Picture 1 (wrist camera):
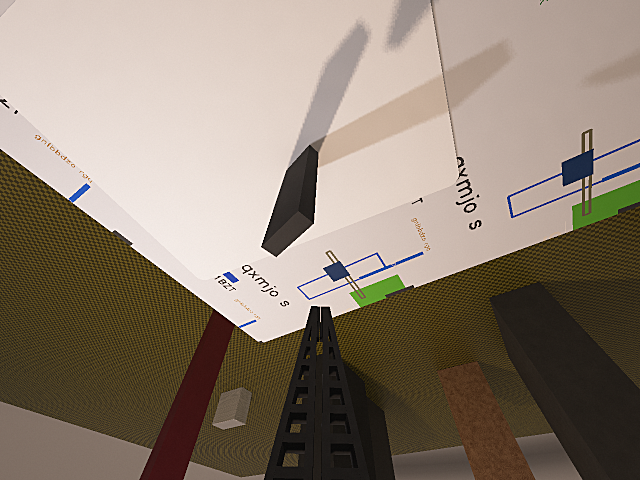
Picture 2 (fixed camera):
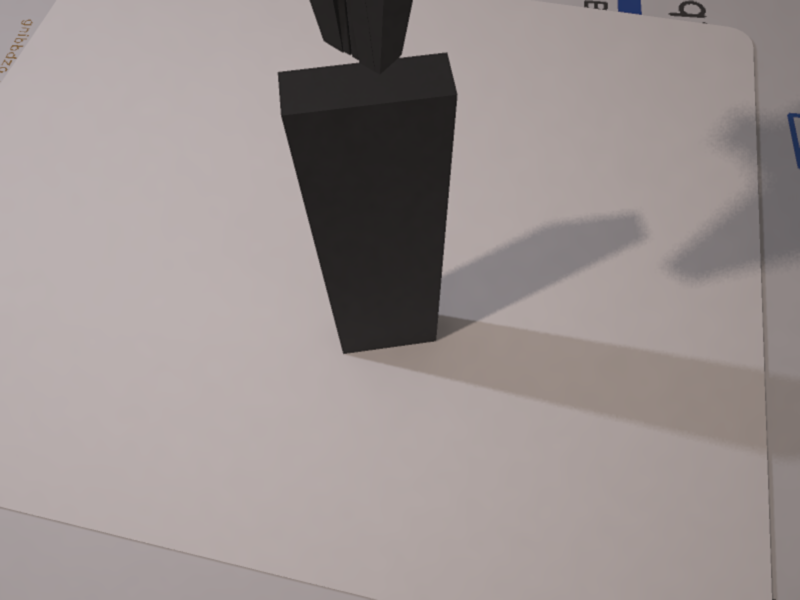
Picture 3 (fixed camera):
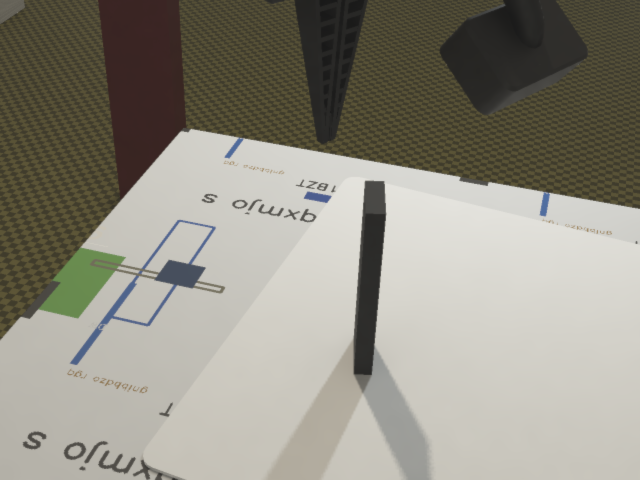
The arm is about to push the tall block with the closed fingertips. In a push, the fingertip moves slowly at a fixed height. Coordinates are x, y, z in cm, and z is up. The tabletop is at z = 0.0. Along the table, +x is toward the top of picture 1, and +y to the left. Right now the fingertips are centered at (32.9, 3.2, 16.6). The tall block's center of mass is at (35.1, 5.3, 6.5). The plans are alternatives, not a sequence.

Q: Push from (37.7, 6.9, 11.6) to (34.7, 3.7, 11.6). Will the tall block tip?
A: Yes

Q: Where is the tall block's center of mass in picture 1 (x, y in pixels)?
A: (296, 189)

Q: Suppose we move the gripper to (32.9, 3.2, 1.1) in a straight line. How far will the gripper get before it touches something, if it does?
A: About 13.3 cm
